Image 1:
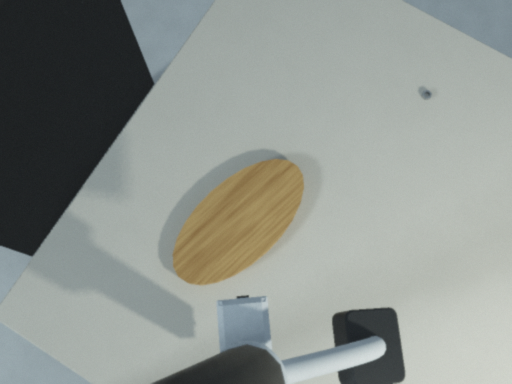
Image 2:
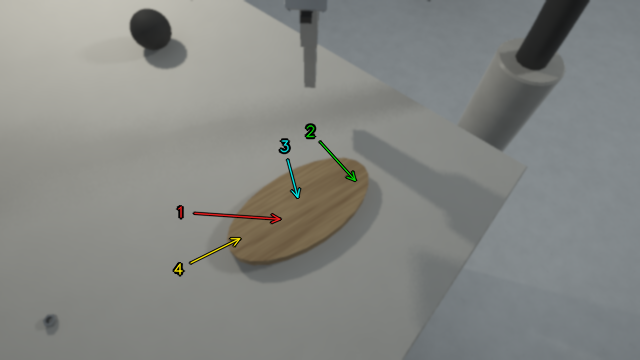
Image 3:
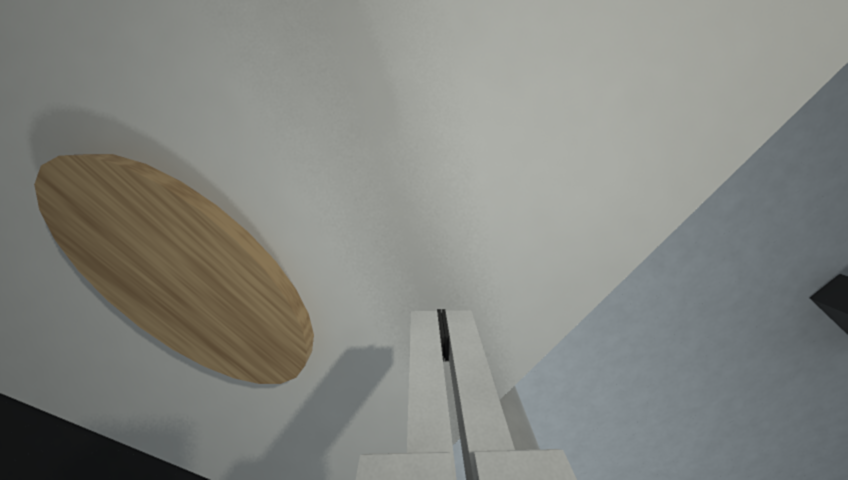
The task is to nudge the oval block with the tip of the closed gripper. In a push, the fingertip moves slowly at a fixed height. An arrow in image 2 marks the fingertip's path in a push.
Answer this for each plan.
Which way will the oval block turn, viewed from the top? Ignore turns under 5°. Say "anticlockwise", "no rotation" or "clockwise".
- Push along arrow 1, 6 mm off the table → anticlockwise
